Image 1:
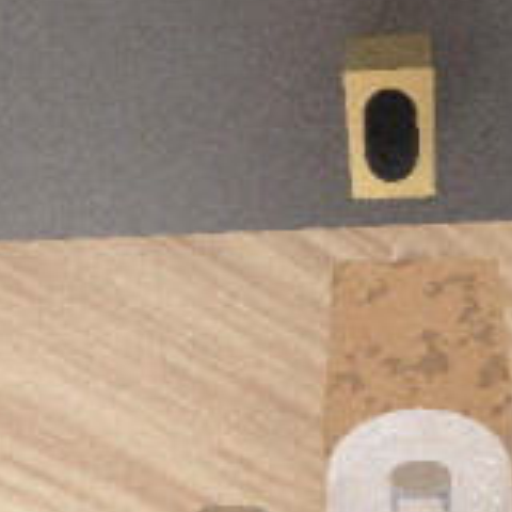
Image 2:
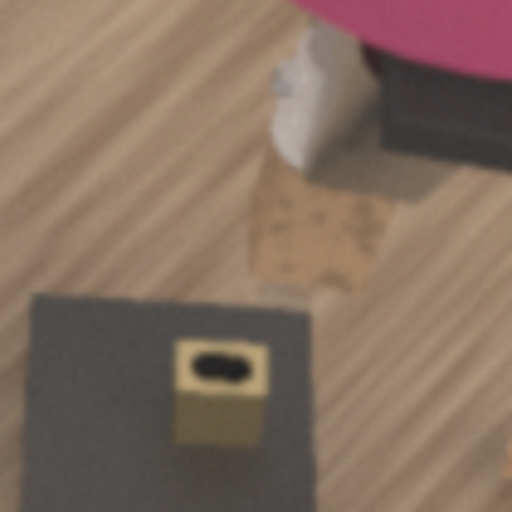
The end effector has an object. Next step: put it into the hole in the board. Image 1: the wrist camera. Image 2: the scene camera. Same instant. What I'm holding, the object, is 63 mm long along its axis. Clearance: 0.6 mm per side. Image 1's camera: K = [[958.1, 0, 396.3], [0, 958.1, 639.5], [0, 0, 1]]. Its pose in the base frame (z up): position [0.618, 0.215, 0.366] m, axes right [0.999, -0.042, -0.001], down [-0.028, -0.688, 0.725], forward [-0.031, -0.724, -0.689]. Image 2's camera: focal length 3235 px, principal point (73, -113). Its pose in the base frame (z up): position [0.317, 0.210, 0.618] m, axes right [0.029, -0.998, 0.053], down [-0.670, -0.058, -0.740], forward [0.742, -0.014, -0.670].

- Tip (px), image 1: (415, 267)
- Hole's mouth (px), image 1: (391, 136)
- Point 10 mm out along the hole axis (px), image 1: (390, 173)
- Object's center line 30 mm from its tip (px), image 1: (419, 477)
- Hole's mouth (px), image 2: (221, 367)
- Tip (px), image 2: (285, 296)
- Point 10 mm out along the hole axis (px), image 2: (227, 322)
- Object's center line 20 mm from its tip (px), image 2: (320, 203)
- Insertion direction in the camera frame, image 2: [-0.05, 0.74, 0.67]
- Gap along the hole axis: 13.6 mm
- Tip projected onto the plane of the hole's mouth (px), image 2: (276, 359)
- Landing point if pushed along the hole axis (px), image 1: (413, 211)

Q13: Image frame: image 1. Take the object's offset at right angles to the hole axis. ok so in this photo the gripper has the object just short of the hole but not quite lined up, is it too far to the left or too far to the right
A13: too far to the right

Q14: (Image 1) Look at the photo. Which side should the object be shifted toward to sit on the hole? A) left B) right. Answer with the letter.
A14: A

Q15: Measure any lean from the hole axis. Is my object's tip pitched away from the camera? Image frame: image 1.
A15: No.

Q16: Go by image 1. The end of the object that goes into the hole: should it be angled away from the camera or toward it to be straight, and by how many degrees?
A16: Away from the camera, 8°

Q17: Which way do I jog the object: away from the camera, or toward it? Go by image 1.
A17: toward

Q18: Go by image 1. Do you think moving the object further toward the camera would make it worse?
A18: No

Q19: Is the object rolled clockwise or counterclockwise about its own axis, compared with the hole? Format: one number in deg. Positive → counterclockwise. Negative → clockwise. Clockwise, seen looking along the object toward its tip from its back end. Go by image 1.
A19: -1

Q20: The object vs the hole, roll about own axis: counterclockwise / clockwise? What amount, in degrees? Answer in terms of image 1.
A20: Clockwise, 1°

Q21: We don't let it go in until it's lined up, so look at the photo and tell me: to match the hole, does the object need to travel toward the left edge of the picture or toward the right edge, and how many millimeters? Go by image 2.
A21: Toward the left edge, 7.6 mm

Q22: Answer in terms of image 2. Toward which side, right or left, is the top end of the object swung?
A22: right
